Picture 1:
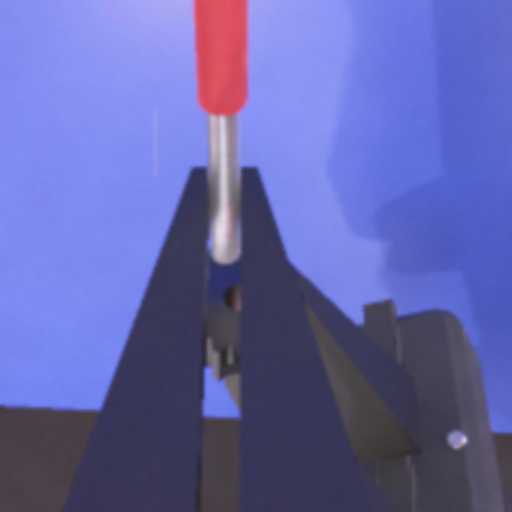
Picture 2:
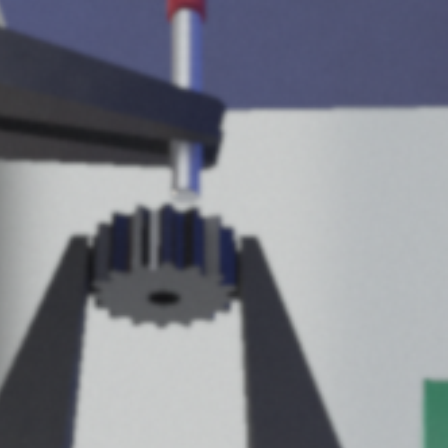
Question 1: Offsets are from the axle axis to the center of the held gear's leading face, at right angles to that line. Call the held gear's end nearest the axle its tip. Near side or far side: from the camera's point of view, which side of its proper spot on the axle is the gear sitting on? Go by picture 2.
Near side
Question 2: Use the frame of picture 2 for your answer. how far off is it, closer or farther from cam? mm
closer, 2.3 mm
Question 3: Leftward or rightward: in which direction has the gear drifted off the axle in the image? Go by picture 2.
Leftward
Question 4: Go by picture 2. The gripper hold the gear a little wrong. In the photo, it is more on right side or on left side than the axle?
Left side
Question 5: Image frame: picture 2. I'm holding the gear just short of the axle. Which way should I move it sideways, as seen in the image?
Right.
